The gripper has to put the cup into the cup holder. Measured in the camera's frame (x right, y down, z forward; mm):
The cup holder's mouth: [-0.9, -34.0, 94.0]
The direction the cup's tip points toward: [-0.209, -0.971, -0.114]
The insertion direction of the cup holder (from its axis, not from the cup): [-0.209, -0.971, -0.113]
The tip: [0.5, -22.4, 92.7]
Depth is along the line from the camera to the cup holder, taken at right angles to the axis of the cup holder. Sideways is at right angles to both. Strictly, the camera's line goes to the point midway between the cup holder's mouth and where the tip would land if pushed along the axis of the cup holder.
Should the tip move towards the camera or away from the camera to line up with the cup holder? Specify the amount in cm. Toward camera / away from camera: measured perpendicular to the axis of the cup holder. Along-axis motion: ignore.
0.27 cm away
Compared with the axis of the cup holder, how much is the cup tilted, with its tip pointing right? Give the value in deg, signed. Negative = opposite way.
0.0
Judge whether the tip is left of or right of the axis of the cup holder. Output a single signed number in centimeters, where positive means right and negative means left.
-0.09
